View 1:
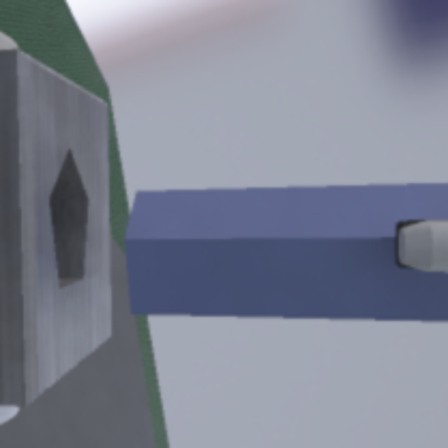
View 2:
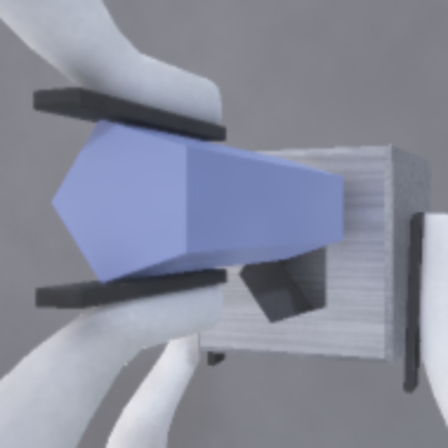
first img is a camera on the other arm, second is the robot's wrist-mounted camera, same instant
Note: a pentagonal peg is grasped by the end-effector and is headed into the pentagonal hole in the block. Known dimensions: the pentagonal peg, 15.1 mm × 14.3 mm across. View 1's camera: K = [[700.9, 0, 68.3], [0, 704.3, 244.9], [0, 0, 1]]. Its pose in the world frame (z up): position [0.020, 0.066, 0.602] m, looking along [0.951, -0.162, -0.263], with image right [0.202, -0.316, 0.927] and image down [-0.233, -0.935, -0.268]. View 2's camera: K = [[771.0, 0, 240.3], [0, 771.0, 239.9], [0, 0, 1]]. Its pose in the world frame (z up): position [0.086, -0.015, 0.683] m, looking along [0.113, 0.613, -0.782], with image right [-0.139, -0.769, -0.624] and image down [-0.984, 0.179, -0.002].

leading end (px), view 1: (137, 256)
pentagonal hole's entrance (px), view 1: (71, 222)
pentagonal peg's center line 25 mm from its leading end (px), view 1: (357, 256)
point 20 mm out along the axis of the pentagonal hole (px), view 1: (260, 220)
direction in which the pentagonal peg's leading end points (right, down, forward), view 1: [-0.96, 0.00, 0.28]
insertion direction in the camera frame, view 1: [-0.96, 0.00, 0.28]
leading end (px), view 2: (301, 208)
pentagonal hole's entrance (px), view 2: (285, 275)
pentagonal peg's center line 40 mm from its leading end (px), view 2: (173, 203)
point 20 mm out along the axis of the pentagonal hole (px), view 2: (234, 284)
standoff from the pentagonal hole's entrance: 5.3 mm
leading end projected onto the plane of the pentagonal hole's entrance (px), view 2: (312, 209)
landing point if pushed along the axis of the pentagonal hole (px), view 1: (95, 256)
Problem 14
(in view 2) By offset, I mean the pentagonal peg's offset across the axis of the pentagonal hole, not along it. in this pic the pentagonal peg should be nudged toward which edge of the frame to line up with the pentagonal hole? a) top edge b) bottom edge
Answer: b
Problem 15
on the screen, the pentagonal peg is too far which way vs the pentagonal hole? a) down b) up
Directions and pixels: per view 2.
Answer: b
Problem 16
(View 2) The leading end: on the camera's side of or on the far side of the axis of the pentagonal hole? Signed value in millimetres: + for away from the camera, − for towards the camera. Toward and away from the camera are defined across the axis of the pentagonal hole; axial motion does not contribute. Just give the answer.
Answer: -5.2
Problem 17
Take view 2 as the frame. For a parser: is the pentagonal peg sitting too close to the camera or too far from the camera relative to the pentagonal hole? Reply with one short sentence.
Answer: It is too close to the camera.
